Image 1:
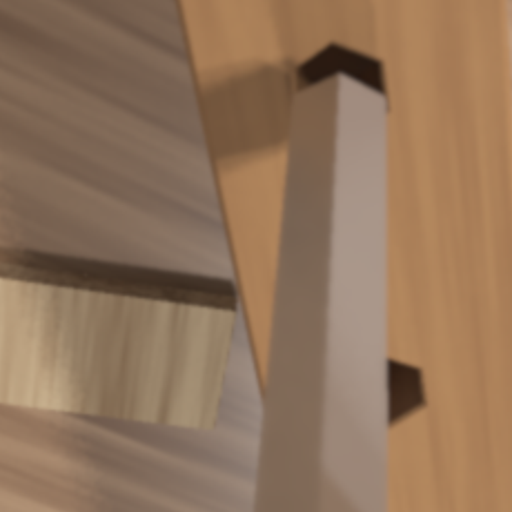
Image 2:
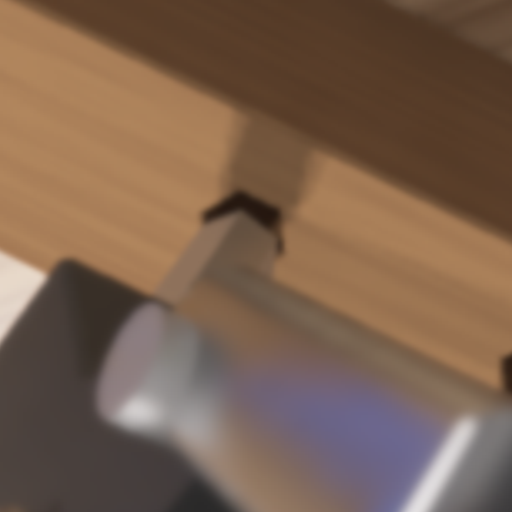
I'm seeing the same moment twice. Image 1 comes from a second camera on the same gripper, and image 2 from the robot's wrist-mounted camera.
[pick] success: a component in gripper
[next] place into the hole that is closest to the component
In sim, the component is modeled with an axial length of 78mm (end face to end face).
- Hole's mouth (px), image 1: [337, 92]
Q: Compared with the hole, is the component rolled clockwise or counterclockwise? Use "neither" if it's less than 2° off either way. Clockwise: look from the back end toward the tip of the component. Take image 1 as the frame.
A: Clockwise
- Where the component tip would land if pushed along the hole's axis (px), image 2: [243, 232]
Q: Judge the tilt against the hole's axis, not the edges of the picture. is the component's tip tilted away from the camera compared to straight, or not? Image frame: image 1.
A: no
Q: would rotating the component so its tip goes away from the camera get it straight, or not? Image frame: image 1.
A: yes
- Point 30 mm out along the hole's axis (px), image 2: [185, 446]
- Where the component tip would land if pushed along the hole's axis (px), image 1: [337, 92]
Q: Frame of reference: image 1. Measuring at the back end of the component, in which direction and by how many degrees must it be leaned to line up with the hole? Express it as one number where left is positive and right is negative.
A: -4°
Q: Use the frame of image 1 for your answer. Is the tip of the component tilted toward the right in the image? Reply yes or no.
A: yes
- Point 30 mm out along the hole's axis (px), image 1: [358, 377]
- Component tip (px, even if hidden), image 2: [238, 251]
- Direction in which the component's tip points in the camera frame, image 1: [0.02, -0.65, 0.76]
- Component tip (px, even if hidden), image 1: [339, 114]
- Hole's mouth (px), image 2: [243, 232]
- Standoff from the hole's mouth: 3.2 mm
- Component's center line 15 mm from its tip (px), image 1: [332, 272]
